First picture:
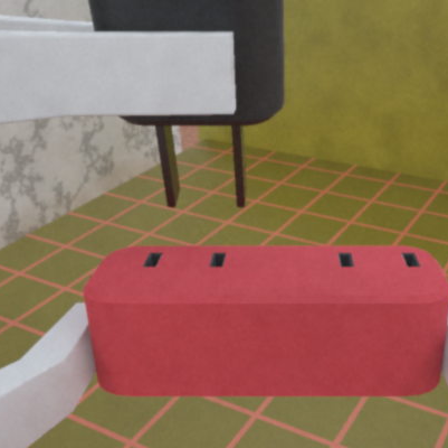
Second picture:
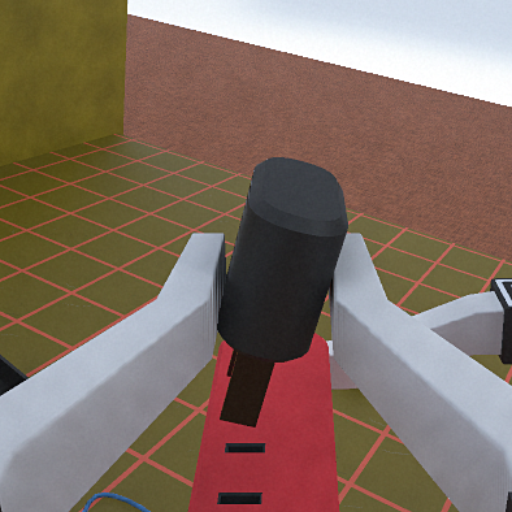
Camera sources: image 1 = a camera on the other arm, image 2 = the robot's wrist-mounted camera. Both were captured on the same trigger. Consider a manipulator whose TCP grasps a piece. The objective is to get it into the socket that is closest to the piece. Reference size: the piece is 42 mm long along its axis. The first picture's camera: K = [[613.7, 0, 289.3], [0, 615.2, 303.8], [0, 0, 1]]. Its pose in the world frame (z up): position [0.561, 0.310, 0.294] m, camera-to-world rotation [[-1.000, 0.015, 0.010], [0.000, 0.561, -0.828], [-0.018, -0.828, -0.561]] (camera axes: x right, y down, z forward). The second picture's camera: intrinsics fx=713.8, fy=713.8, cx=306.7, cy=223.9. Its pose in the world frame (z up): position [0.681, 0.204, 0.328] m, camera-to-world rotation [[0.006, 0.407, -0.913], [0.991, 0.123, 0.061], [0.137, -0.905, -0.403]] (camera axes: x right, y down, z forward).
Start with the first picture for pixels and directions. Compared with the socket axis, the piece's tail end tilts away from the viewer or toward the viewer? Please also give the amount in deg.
15° toward
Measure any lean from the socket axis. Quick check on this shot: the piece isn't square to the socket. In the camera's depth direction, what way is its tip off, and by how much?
Away from the camera, 15°
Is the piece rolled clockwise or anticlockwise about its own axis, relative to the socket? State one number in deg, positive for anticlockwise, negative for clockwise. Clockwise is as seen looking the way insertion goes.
0
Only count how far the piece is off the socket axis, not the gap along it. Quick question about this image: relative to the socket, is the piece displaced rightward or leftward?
It's displaced rightward.
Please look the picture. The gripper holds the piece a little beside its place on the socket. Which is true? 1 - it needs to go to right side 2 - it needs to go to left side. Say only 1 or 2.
2
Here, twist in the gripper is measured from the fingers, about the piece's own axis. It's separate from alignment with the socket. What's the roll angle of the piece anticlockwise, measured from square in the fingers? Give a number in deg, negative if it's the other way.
0
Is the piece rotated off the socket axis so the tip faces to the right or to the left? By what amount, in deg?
2° right
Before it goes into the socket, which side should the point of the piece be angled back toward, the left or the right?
It should be angled back toward the left.
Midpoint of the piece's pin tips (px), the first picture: (208, 199)
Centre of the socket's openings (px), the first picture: (185, 259)
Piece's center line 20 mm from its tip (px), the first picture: (197, 95)
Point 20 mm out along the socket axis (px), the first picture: (177, 156)
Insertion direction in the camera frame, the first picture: [0.00, 0.89, 0.45]
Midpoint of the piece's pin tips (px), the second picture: (240, 399)
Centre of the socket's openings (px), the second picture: (242, 471)
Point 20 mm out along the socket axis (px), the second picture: (239, 378)
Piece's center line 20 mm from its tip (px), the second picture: (267, 305)
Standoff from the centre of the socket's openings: 12 mm
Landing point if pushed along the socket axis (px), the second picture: (242, 452)
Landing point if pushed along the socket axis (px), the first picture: (211, 258)
